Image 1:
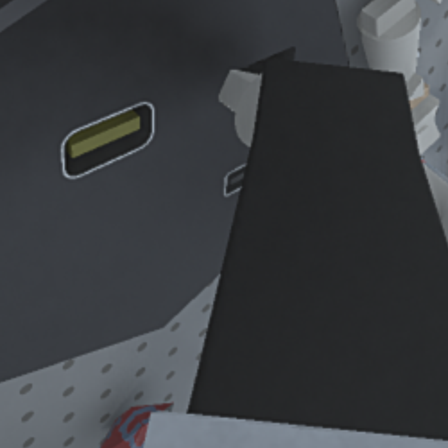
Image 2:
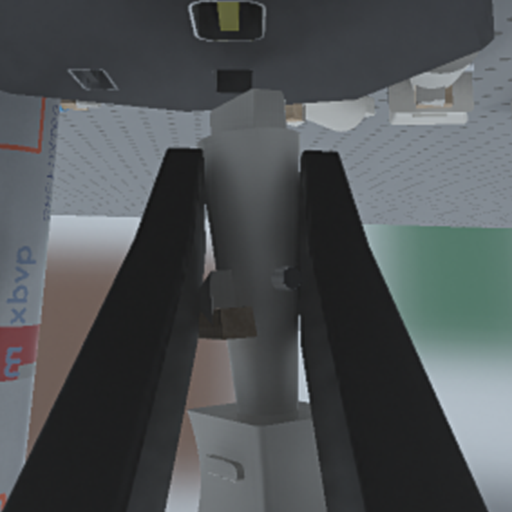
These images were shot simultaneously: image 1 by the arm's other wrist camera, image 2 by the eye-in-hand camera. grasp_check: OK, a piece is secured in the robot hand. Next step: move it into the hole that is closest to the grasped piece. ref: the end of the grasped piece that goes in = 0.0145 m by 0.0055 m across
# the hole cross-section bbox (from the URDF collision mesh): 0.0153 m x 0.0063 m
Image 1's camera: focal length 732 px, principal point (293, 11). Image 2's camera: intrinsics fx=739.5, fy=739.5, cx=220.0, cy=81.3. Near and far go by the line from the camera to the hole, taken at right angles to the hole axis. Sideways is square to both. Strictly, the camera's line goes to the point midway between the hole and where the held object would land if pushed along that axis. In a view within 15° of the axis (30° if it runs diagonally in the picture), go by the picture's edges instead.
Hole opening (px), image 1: (262, 73)
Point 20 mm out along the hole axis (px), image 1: (342, 135)
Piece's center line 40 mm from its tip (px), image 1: (445, 226)
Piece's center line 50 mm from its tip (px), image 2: (271, 457)
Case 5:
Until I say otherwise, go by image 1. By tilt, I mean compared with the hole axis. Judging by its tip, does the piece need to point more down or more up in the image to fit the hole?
up
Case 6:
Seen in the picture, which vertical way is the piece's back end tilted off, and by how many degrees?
Up, 2°
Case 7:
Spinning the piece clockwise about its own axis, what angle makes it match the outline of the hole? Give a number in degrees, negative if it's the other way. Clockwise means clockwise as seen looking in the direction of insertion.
-30
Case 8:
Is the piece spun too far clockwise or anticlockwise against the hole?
clockwise
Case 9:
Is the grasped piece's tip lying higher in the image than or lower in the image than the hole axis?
Lower
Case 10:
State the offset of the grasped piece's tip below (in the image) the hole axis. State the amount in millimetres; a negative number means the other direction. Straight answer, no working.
+3.0
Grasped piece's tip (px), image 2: (245, 101)
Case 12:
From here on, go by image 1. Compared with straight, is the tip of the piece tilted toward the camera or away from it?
The tip is tilted 5° away from the camera.
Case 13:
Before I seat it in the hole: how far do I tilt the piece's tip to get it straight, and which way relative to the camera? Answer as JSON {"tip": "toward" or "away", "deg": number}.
{"tip": "toward", "deg": 5}
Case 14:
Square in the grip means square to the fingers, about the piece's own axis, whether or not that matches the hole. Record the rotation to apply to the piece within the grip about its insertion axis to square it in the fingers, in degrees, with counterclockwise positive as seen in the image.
+30°
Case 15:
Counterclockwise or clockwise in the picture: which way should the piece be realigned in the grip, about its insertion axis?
counterclockwise
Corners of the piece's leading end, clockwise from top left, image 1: (230, 68), (286, 81), (274, 108), (217, 98)
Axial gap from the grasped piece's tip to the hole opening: 4.6 mm
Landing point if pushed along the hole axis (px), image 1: (236, 75)
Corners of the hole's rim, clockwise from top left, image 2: (212, 69), (252, 69), (252, 93), (216, 92)
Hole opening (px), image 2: (233, 82)
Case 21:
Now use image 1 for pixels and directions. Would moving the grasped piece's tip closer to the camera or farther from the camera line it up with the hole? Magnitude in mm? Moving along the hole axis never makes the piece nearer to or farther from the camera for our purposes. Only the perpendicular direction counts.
Farther, 5.5 mm
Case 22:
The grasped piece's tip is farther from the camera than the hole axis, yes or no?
No
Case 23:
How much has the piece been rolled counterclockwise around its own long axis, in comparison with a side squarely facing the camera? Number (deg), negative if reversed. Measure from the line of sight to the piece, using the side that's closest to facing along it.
+16
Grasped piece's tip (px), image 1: (253, 89)
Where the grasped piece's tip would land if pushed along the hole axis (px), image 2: (245, 72)
